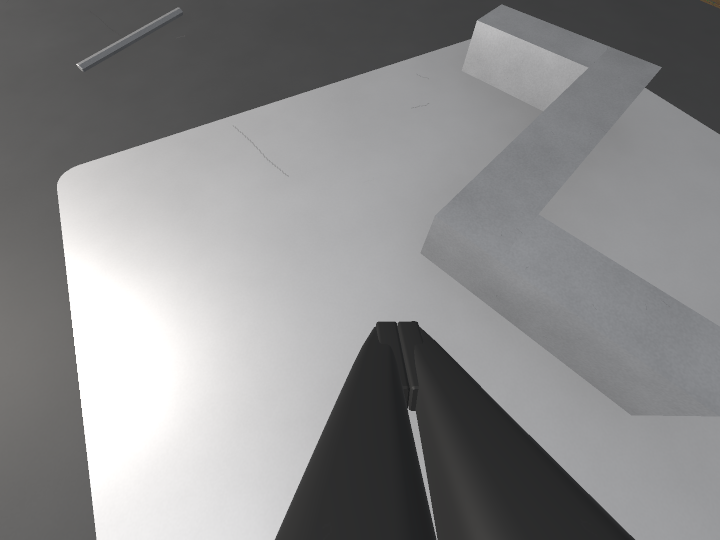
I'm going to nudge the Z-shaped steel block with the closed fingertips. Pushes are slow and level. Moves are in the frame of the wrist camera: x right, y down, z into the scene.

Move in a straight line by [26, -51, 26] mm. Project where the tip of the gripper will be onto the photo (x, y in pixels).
[448, 200]

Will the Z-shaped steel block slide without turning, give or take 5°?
No
